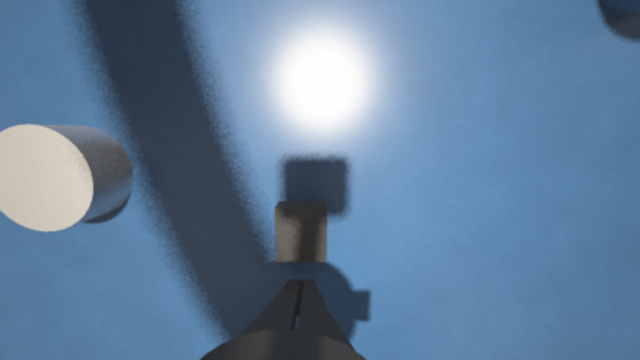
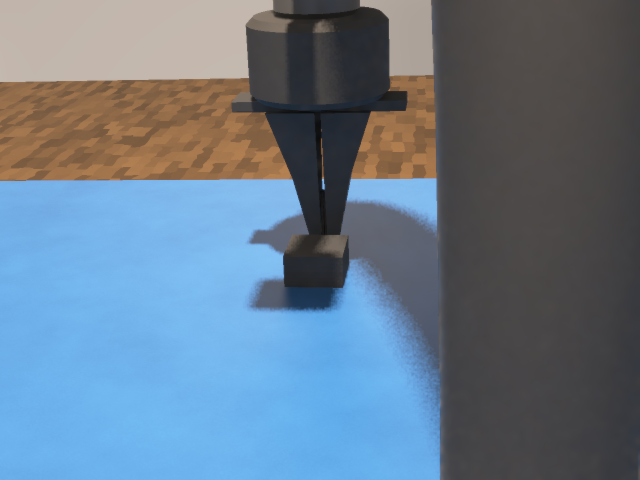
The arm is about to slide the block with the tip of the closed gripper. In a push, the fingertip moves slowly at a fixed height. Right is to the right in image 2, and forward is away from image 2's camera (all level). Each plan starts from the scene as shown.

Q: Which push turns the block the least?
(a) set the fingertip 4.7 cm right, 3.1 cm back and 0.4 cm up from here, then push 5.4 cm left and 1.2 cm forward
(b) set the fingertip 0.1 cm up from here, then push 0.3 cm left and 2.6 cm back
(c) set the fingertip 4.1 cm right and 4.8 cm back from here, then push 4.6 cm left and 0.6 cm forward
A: (b)

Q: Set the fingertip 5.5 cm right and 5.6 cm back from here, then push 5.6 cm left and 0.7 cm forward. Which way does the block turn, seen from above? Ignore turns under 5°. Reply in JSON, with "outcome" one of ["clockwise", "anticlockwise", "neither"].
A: {"outcome": "clockwise"}
